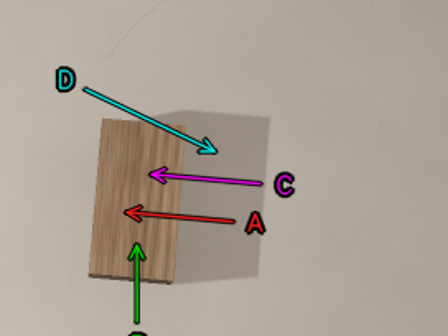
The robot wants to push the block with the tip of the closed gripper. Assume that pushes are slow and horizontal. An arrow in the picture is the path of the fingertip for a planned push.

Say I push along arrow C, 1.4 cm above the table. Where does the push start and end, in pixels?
From [260, 183] to [151, 174]

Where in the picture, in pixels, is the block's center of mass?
[136, 202]

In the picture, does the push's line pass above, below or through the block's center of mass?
Above it

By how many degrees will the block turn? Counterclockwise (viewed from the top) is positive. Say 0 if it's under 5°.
35
